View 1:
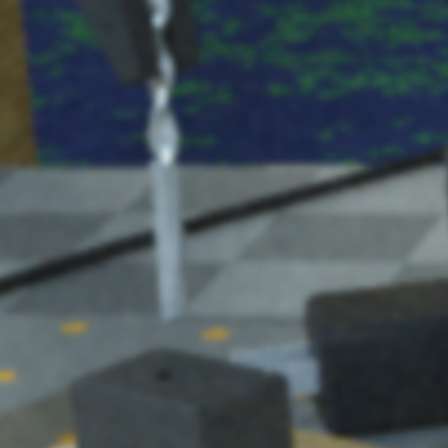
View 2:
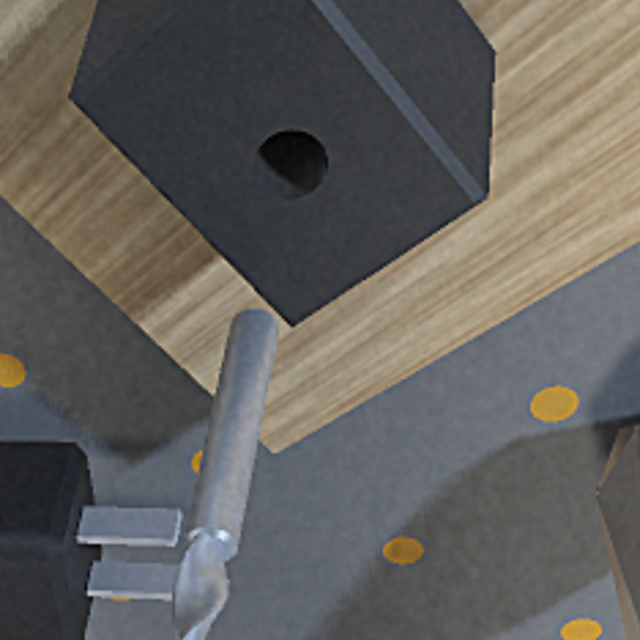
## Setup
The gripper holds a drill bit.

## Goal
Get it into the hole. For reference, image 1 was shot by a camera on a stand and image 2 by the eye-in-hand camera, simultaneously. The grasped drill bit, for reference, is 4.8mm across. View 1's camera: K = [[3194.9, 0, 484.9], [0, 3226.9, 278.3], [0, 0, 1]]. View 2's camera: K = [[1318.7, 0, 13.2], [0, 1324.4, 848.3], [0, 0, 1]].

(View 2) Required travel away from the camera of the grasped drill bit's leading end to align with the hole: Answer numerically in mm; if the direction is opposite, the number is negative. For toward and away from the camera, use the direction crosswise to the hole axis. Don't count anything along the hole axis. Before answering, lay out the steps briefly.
View 2: leading end at [255, 325], hole at [290, 165]
View 1: leading end at [175, 316], hole at [170, 374]
Let g be the gap along the axis, d the offset away from view 2's camera, and s the offset to the right in view 2
s ≈ -0.8 mm
In view 2 it looks 14.0 mm out along the axis: 0.55 g + 0.83 d = 14.0
In view 1 it looks 10.2 mm out along the axis: 0.95 g + 0.3 d + 0.02 s = 10.2
Solving: g = 6.9 mm, d = 12.3 mm
Final answer: -12.3
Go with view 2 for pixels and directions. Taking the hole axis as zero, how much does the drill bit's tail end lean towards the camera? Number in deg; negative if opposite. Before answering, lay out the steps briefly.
Leading end at [255, 325]
30 mm back along its center line: [206, 564]
If it were straight, that would be at [215, 559]
The difference has a component of 6.2 px farther from the camera
At about 7.83 px/mm, that's 6.2 / 7.83 = 0.8 mm
Its tail end leans asin(0.8 / 30) = 2° that way, so its leading end points closer to the camera
Final answer: -2
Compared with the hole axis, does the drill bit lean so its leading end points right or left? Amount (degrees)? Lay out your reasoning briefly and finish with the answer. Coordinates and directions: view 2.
Leading end at [255, 325]
30 mm back along its center line: [206, 564]
If it were straight, that would be at [215, 559]
The difference has a component of 8.4 px left
At about 11.53 px/mm, that's 8.4 / 11.53 = 0.7 mm
Its tail end leans asin(0.7 / 30) = 1° that way, so its leading end points right
Final answer: Right, 1°
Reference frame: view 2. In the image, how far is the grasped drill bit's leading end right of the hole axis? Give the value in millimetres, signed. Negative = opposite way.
-0.8
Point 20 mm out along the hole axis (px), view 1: [160, 265]
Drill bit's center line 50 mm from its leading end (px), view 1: [156, 41]
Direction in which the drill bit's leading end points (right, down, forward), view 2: [0.22, -0.87, 0.44]
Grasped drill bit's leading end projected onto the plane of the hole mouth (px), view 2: [263, 279]
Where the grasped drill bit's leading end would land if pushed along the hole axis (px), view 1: [178, 352]
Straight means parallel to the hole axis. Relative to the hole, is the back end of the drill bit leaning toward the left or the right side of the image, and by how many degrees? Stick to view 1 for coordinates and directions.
Toward the right side, 2 degrees
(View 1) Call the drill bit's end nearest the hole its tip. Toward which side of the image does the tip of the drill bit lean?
Left
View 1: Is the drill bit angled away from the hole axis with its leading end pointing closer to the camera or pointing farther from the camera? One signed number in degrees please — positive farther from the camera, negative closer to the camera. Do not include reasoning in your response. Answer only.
-1
